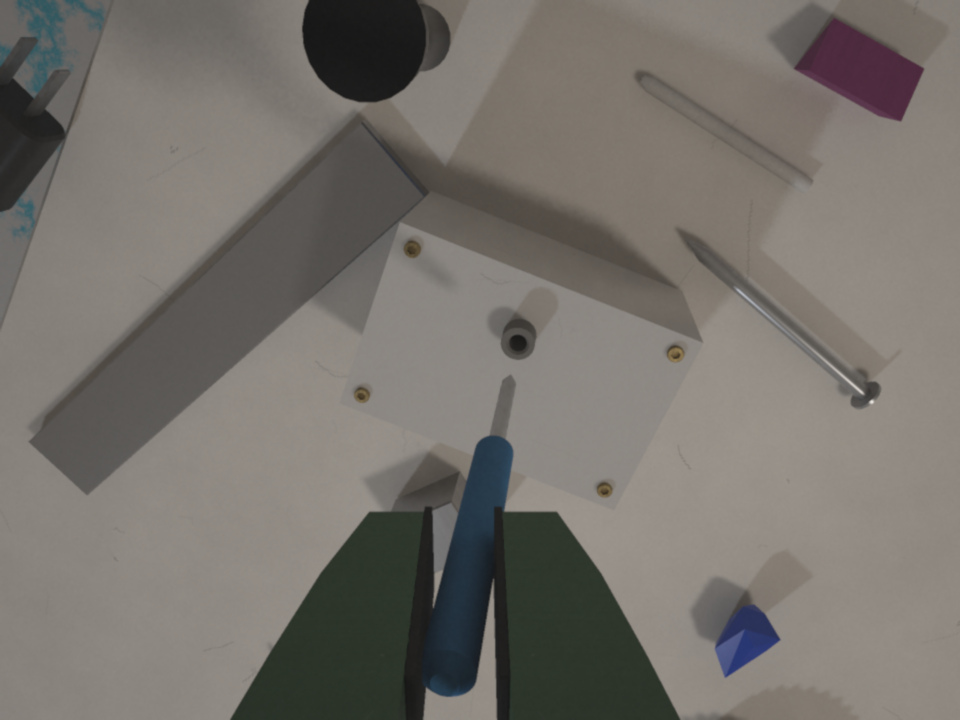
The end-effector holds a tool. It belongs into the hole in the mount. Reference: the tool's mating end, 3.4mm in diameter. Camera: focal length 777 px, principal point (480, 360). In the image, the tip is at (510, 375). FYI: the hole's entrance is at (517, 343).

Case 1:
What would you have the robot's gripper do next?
It's lined up and straight, so push it straight in.
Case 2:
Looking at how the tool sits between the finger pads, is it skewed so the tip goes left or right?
Right
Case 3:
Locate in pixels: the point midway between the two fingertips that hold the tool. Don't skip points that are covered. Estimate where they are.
(463, 547)
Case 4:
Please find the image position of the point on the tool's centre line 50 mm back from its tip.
(487, 483)
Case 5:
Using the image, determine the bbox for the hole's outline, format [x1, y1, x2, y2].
[508, 335, 526, 352]
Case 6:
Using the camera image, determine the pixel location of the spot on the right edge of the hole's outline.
(526, 345)
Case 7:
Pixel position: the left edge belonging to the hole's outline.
(508, 342)
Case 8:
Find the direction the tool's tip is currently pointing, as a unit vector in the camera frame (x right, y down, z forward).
[0.12, -0.37, 0.92]
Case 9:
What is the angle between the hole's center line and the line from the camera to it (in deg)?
21 degrees
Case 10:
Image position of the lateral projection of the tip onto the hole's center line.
(511, 374)
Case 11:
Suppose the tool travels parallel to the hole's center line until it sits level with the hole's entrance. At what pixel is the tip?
(517, 345)
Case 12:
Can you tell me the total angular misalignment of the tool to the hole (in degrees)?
0 degrees
